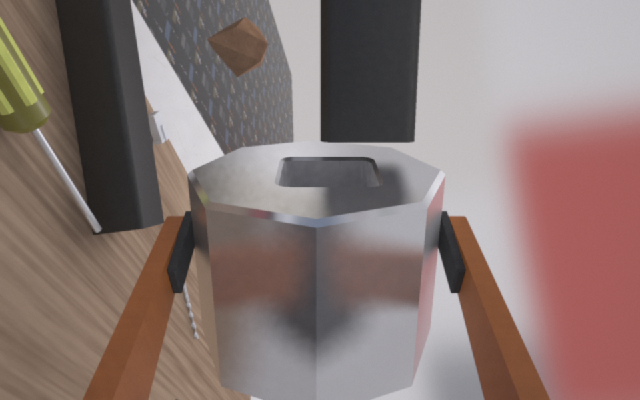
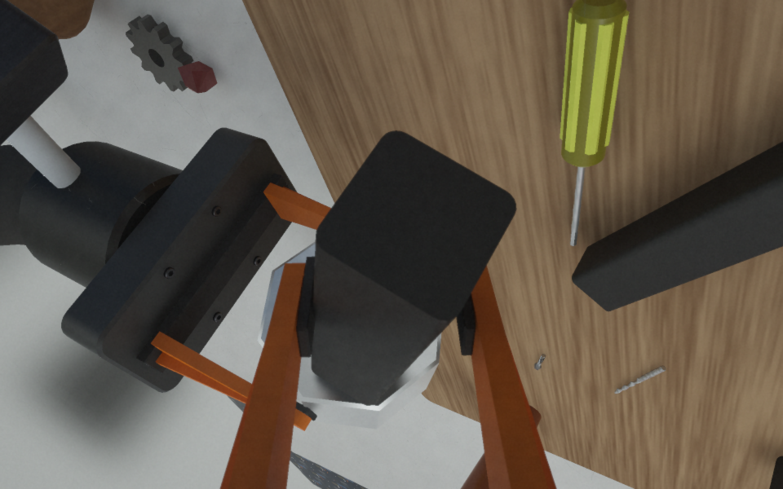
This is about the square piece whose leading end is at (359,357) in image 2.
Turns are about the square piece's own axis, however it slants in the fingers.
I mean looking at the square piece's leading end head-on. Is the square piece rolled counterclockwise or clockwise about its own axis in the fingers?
counterclockwise

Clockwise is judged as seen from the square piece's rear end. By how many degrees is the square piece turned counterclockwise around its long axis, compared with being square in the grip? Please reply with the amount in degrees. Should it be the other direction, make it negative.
-31

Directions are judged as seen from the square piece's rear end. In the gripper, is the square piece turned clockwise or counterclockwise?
clockwise

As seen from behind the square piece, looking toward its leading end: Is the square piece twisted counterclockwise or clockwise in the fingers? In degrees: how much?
31 degrees clockwise
